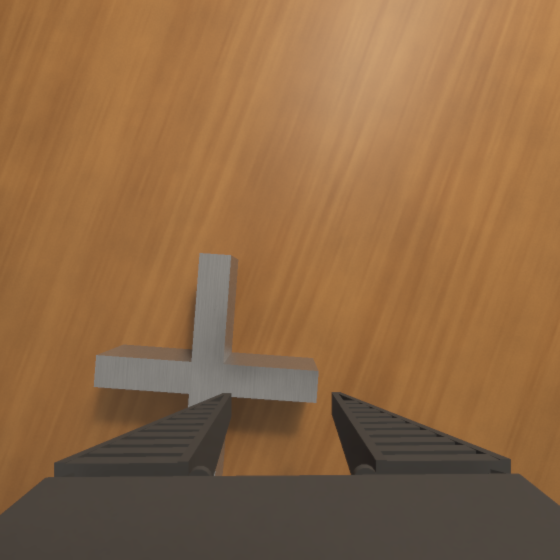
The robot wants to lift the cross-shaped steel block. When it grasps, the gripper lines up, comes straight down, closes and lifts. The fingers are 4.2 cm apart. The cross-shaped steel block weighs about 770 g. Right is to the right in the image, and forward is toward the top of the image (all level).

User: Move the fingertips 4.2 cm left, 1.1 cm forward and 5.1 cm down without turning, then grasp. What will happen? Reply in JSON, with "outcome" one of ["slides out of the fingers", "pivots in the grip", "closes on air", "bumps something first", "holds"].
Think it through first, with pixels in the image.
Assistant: Open fingertips: [174, 350] and [245, 349]
Their height above the table: 0.3 cm
Way in: a finger hits the cross-shaped steel block at [244, 368].
Answer: {"outcome": "bumps something first"}
